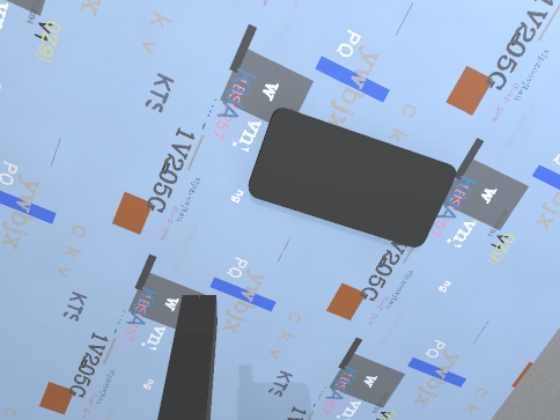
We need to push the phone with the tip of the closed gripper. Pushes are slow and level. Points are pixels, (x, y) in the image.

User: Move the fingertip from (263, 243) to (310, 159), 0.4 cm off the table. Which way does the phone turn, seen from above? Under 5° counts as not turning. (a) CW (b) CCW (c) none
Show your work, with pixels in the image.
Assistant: In the image, it goes mostly up.
The center of mass is at (350, 180).
The push's line passes left of the center of mass.
Pushing up, left of the center of mass, turns it clockwise.
Answer: a
